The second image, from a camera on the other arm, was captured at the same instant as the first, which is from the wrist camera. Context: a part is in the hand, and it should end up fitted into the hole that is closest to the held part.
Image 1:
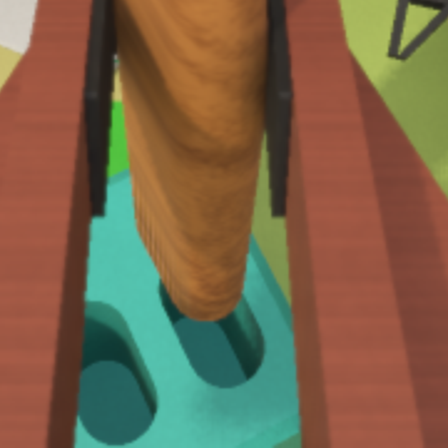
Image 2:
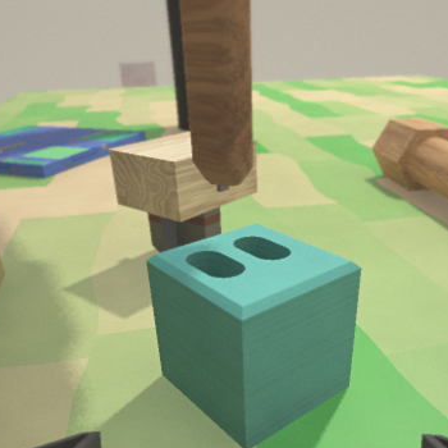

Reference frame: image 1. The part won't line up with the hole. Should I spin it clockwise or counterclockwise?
Spin it 2° clockwise.
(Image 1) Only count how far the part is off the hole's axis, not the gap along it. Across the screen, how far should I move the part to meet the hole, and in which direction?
3 mm to the right
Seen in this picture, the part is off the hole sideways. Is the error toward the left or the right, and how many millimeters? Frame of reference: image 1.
Toward the left, 3 mm
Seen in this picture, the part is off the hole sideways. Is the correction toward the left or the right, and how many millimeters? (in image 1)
Toward the right, 3 mm
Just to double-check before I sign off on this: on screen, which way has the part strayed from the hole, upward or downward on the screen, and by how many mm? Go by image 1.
Upward, 1 mm
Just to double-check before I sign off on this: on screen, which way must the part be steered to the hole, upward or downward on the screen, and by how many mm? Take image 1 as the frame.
Downward, 1 mm
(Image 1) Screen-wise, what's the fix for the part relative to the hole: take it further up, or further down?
Take it further down on the screen.
